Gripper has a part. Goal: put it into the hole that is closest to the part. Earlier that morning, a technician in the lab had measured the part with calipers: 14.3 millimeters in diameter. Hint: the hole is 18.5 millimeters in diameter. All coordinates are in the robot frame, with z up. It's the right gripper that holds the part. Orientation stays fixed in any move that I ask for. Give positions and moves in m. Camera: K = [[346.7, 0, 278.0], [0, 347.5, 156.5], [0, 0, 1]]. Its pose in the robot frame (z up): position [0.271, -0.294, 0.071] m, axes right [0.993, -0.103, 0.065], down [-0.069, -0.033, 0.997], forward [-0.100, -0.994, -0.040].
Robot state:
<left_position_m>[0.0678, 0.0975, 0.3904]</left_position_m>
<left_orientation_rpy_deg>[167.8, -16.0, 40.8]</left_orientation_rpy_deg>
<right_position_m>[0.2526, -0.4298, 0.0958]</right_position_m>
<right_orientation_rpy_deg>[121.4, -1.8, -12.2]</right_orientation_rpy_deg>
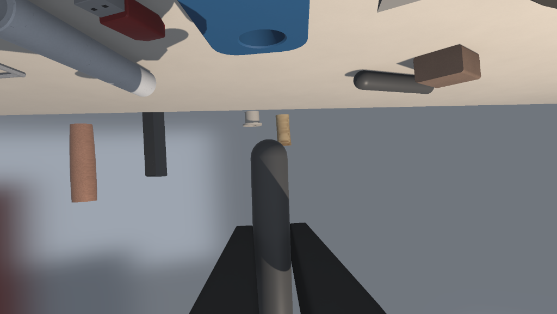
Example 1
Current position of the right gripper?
[0.2526, -0.4298, 0.0958]
